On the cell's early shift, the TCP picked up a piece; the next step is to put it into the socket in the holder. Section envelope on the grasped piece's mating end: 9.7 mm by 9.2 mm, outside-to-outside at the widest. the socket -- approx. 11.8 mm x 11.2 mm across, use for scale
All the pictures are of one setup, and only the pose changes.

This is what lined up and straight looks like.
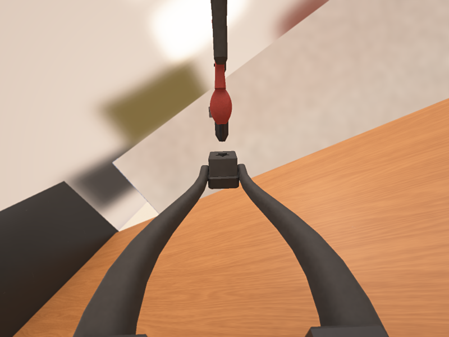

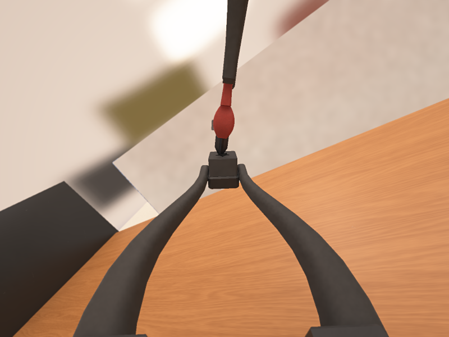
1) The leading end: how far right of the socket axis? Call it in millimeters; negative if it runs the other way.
-1.7
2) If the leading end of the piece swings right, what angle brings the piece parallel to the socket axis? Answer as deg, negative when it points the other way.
8
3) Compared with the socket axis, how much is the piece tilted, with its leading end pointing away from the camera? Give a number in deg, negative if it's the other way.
0

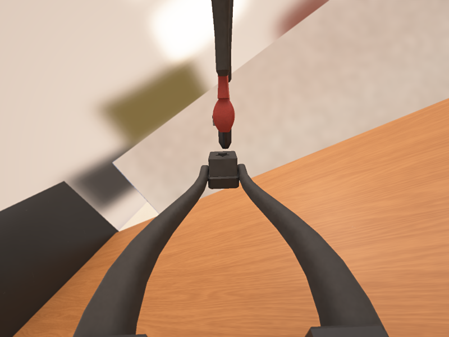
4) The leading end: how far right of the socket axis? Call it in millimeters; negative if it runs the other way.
2.4
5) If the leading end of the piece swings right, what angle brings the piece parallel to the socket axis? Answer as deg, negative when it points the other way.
0
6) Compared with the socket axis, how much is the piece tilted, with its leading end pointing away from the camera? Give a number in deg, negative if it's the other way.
-1

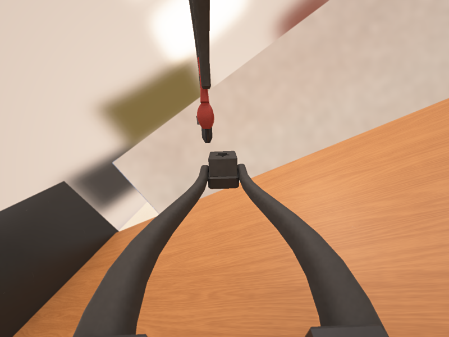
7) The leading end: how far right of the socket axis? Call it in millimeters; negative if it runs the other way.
-12.1
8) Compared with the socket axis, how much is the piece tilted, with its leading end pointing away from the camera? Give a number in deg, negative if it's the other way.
-10

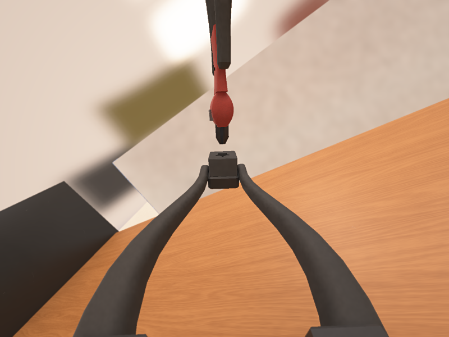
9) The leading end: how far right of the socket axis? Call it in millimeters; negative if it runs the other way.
0.1
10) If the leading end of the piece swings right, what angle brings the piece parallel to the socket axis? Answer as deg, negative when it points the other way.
0
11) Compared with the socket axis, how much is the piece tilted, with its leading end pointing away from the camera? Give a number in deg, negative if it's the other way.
-1

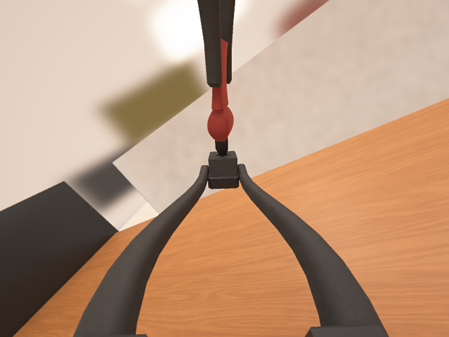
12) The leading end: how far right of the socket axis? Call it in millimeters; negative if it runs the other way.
-0.1
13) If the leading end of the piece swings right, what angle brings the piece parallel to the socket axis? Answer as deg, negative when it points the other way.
0
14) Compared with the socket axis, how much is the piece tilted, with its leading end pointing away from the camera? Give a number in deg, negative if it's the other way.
11

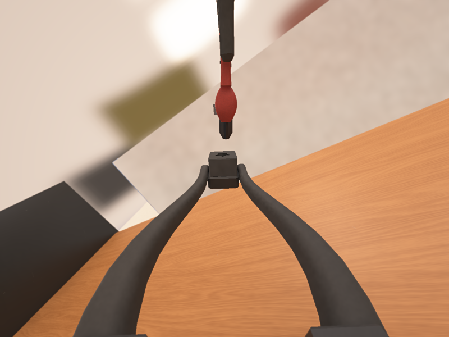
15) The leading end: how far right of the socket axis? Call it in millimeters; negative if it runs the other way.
2.9
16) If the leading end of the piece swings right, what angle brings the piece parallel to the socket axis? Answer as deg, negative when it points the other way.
1
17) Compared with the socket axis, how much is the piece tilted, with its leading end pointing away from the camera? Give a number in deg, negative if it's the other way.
0

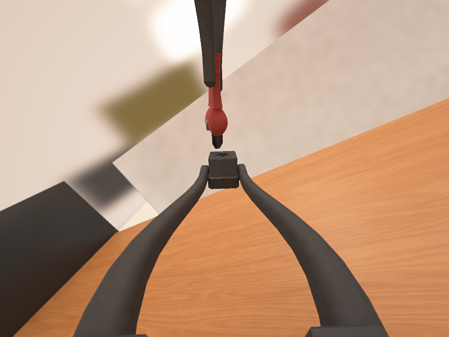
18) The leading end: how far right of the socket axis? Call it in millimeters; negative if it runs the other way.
-4.0
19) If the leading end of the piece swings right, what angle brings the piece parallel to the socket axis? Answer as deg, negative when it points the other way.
0
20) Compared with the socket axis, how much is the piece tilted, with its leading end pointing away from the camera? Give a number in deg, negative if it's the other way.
8
